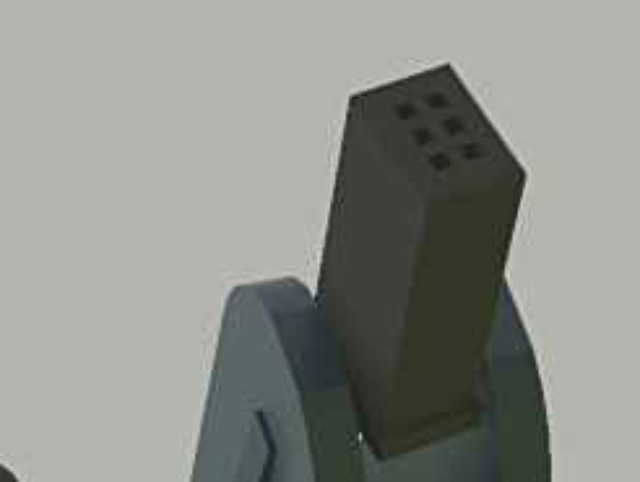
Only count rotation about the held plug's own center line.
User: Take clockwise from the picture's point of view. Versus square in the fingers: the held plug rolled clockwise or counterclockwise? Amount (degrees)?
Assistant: Counterclockwise, 11°
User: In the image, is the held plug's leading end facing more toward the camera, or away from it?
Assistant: Toward
